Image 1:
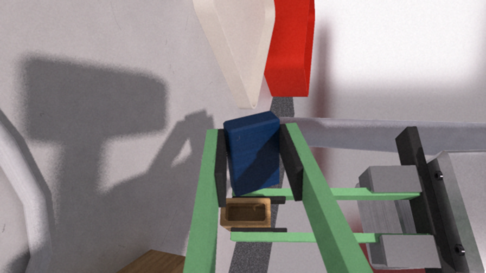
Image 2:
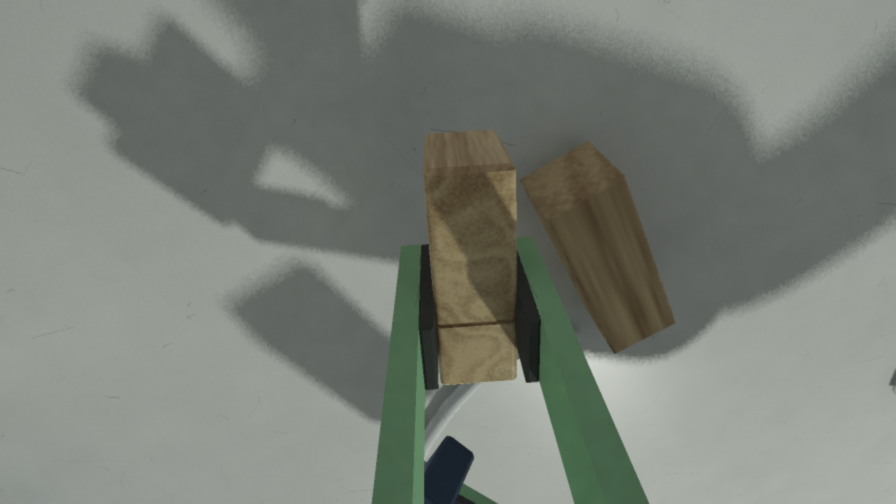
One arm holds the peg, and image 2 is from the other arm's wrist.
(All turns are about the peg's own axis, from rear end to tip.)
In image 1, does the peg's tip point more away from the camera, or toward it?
Away

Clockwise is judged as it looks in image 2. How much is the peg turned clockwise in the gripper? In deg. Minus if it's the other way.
+17
